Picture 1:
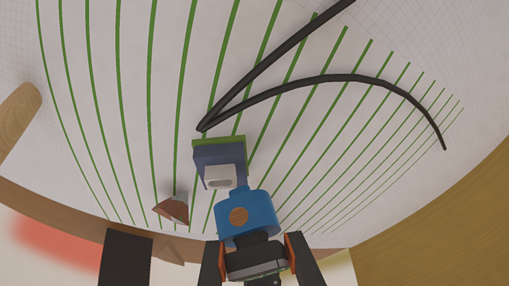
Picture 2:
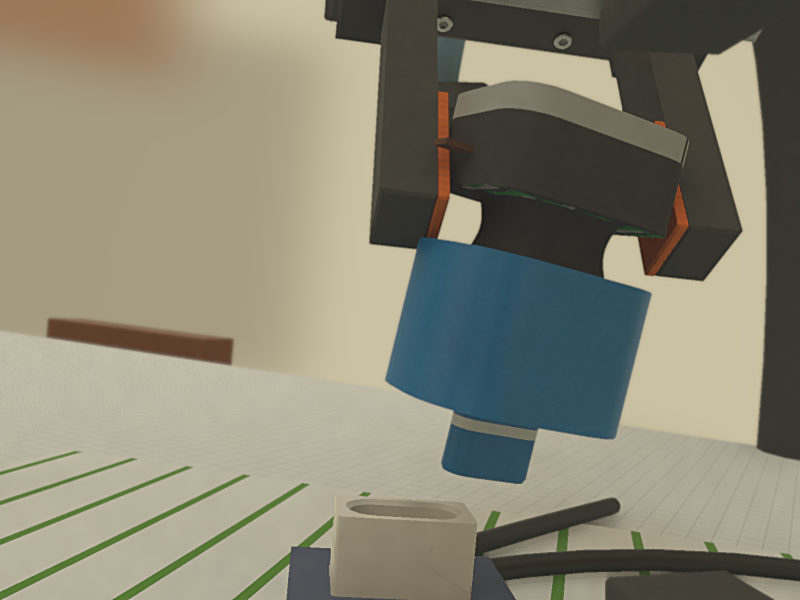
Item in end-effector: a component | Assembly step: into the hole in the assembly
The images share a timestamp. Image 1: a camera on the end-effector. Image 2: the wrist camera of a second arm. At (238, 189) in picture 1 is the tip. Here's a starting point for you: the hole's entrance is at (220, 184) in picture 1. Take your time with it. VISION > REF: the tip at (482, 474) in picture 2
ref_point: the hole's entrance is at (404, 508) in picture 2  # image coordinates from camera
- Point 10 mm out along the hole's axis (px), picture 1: (220, 194)
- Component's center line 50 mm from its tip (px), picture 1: (253, 246)
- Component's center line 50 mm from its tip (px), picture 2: (543, 230)
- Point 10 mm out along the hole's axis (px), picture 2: (408, 458)
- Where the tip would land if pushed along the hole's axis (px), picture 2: (479, 511)
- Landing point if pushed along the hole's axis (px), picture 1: (238, 181)

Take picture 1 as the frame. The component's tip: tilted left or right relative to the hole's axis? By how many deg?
Left, 8.6 degrees

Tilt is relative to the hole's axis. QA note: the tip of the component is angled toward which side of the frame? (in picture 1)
Left

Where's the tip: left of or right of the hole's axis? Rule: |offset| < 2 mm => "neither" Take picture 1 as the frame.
Right

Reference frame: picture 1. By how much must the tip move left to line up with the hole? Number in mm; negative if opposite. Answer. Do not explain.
15.0

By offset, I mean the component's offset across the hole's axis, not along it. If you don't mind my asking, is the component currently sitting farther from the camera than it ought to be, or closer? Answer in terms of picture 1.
closer

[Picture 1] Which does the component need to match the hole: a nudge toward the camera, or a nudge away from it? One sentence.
It needs a nudge away from the camera.

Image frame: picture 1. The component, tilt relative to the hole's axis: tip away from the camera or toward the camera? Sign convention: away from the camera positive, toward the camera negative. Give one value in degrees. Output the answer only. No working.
-0.9

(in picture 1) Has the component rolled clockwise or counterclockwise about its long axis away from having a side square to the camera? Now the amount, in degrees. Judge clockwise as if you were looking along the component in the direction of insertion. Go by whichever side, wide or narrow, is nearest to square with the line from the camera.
Counterclockwise, 15.4 degrees

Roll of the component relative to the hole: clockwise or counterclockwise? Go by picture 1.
Counterclockwise

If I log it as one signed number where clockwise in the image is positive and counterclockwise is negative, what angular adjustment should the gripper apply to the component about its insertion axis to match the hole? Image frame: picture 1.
17.0°

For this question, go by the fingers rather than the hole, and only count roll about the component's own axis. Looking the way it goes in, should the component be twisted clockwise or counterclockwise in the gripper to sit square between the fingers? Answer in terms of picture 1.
It should be twisted clockwise in the gripper.
